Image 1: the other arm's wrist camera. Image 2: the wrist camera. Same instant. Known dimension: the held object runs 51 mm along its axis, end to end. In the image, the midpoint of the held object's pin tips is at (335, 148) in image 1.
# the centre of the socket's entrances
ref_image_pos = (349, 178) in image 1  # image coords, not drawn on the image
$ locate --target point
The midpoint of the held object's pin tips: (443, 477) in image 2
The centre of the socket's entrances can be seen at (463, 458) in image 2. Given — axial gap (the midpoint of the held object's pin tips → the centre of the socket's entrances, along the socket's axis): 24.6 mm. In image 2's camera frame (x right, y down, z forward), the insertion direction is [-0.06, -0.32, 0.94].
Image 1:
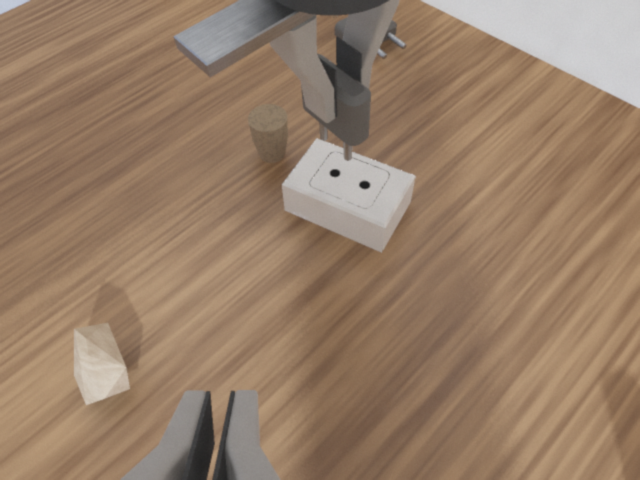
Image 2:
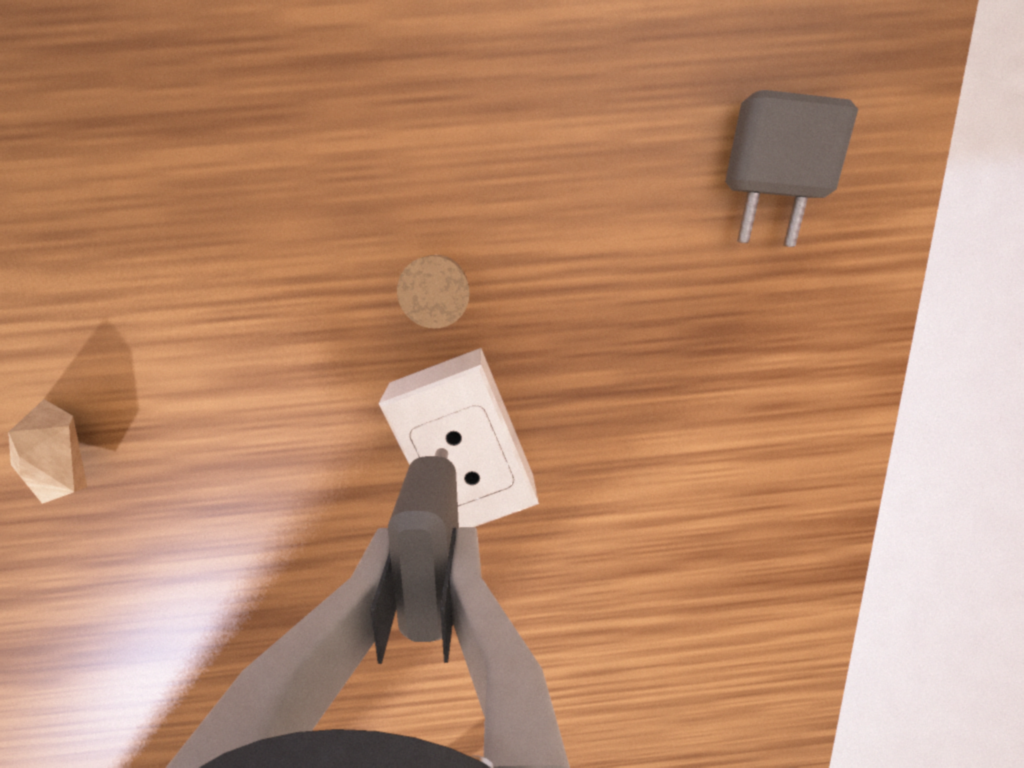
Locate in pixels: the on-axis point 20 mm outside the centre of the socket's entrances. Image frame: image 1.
(350, 154)
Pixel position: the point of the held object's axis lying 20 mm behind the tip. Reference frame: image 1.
(335, 121)
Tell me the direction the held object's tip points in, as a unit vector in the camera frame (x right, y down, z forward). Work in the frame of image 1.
[0.05, 0.53, 0.85]
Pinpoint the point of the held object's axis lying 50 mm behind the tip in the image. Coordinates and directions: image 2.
(419, 585)
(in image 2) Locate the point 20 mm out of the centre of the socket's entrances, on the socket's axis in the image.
(461, 485)
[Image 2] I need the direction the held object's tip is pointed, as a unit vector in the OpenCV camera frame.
[-0.01, -0.34, 0.94]
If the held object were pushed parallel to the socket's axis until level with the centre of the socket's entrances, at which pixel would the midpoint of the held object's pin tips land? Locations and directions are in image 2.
(447, 445)
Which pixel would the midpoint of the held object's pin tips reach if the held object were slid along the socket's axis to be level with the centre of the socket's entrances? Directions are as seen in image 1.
(335, 178)
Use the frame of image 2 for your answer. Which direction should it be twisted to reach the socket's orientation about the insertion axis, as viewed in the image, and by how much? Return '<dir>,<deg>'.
counterclockwise,20
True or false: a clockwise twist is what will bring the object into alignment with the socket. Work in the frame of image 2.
False
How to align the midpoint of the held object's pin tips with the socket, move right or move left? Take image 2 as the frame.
right
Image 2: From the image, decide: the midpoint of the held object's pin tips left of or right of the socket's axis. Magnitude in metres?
left, 0.0064 m
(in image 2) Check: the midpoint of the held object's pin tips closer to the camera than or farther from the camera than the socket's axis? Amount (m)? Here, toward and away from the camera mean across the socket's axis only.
closer, 0.0051 m
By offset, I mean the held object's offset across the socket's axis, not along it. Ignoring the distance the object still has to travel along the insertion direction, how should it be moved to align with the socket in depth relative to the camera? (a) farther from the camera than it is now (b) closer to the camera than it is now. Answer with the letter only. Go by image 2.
a
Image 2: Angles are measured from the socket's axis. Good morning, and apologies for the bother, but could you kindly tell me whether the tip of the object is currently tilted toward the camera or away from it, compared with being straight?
Toward
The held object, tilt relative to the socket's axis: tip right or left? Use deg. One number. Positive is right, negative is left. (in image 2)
3
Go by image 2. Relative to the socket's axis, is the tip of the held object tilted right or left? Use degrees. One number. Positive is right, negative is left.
3
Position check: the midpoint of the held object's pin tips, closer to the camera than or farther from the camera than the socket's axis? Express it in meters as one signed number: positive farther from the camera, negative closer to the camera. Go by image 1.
0.0003
